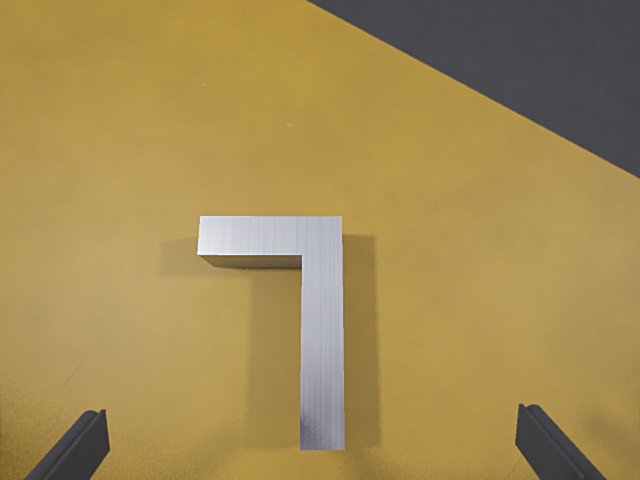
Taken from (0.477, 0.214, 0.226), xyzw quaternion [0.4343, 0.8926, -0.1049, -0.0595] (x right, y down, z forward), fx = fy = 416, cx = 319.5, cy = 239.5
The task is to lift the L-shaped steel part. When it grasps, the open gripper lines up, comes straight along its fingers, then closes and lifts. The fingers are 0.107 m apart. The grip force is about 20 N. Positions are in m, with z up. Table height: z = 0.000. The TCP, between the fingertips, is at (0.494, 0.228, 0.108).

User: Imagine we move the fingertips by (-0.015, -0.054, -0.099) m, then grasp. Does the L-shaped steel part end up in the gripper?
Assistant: Yes
